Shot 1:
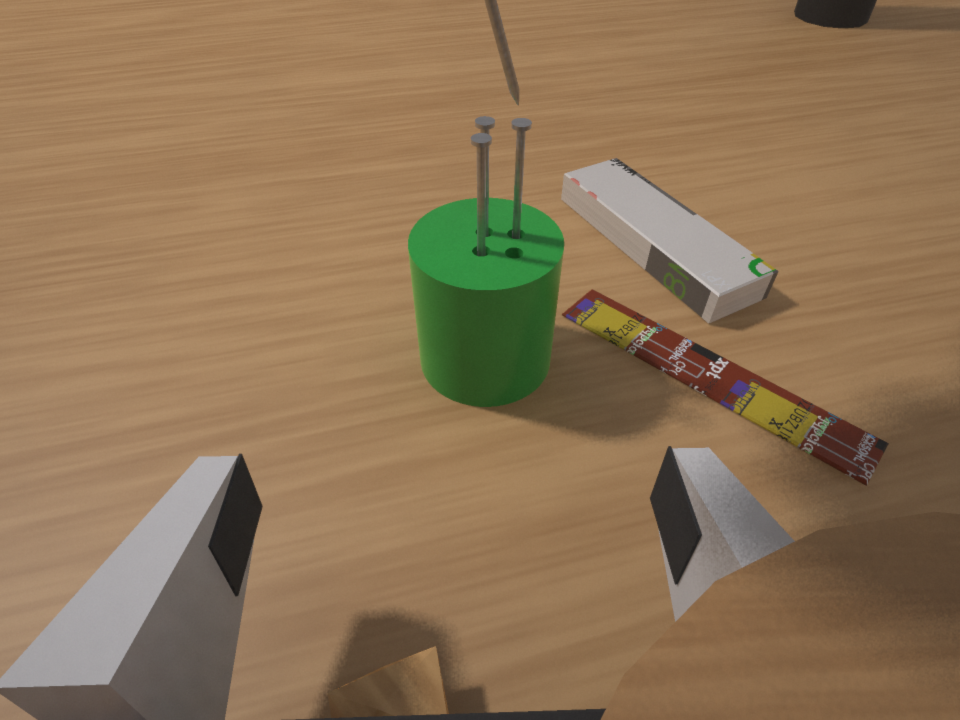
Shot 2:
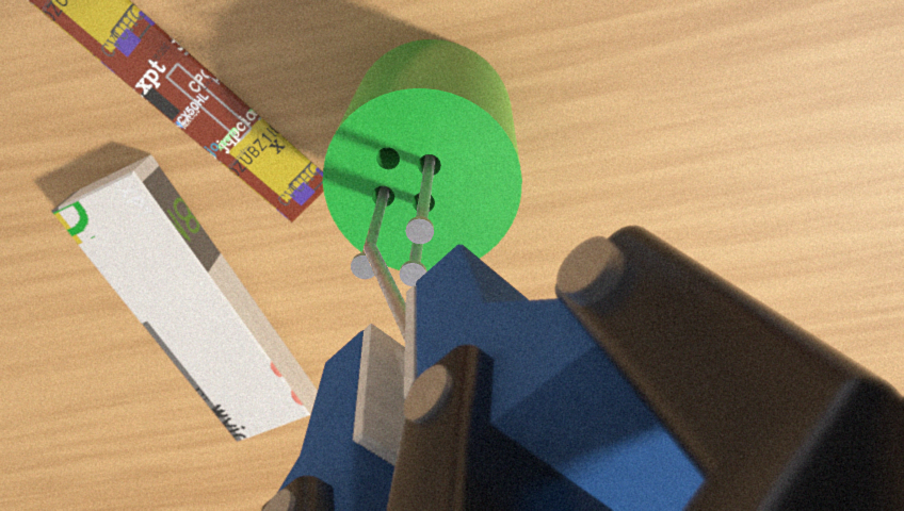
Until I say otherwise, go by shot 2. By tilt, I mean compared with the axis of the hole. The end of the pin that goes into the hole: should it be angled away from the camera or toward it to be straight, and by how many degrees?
Toward the camera, 11°
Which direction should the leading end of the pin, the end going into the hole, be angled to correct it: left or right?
right
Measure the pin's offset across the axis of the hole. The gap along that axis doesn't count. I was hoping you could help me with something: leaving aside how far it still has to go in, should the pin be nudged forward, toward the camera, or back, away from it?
back
